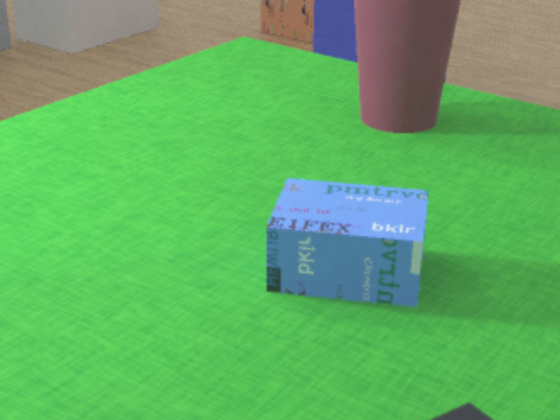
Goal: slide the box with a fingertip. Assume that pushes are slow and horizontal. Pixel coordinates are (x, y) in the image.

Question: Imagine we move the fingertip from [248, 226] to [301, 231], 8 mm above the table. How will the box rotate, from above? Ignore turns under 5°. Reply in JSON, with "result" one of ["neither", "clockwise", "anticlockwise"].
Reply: {"result": "clockwise"}
